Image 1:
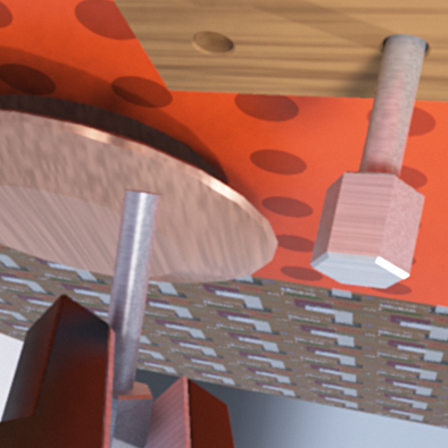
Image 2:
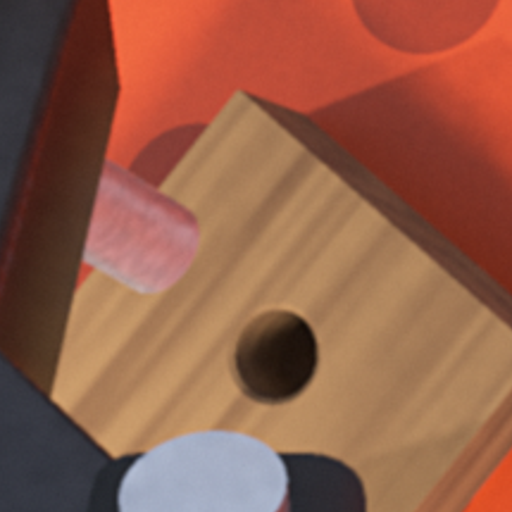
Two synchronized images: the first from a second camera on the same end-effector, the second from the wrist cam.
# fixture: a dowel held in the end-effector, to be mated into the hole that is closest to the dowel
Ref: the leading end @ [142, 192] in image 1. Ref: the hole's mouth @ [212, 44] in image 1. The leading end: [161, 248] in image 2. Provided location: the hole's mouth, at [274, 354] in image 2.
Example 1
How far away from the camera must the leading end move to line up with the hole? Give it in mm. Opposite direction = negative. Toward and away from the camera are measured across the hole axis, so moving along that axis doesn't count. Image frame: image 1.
-3.5
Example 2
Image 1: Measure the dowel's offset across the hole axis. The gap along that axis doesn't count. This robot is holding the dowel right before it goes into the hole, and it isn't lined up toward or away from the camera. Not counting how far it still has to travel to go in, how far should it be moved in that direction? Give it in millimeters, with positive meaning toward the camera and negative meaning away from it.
+3.5 mm
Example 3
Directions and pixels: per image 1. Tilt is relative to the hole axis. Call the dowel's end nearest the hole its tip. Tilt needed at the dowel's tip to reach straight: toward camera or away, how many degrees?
Away, 23°
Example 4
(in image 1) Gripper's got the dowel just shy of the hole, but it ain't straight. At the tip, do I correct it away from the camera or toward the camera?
Away
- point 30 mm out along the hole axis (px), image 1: [164, 237]
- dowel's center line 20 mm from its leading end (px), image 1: [124, 327]
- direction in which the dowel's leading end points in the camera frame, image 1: [0.14, -0.96, -0.22]
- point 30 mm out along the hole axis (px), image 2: [51, 339]
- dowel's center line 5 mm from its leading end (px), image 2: [102, 214]
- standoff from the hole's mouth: 23.0 mm
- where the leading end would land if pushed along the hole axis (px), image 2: [313, 274]
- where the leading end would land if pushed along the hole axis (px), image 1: [179, 48]
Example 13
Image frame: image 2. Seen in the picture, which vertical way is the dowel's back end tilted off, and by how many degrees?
Up, 16°
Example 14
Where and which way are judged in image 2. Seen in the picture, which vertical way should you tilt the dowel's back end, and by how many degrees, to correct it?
Down, 16°
